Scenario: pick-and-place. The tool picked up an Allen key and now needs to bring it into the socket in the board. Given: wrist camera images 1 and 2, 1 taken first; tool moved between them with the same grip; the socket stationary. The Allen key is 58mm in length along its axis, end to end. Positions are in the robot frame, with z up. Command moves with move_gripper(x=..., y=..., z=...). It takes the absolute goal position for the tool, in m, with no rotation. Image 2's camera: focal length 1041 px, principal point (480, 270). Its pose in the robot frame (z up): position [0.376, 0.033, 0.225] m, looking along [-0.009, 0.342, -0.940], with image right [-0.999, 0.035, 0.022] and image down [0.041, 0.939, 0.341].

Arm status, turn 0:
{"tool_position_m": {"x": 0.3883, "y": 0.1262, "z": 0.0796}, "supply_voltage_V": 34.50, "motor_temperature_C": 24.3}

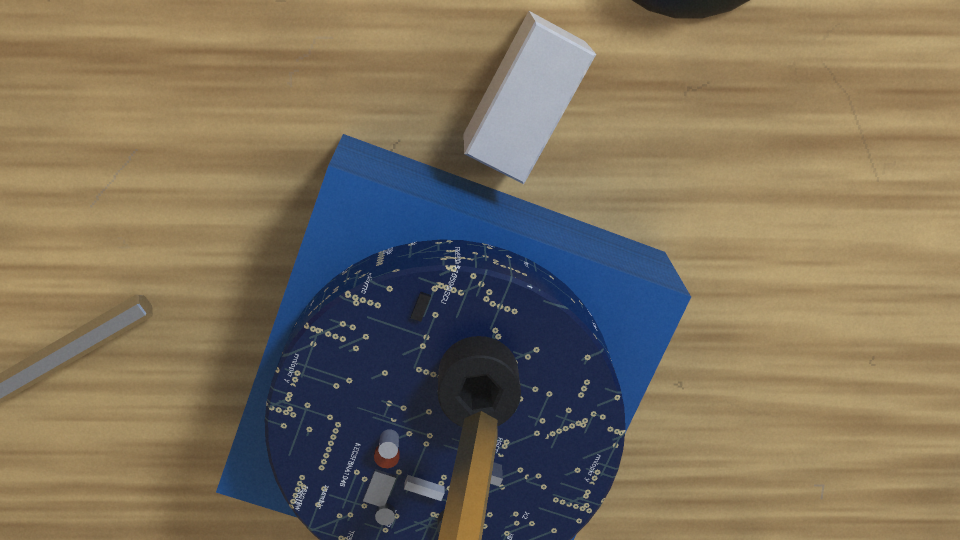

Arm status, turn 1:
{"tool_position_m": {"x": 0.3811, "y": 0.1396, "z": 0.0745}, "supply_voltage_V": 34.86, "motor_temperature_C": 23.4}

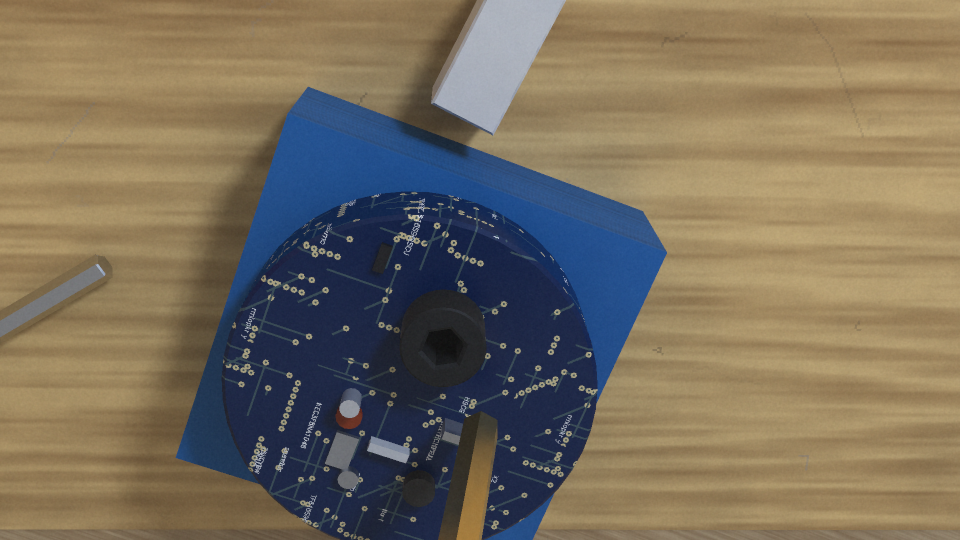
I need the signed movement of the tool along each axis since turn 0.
{"x": -0.0072, "y": 0.0134, "z": -0.0051}

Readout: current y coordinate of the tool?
0.1396 m
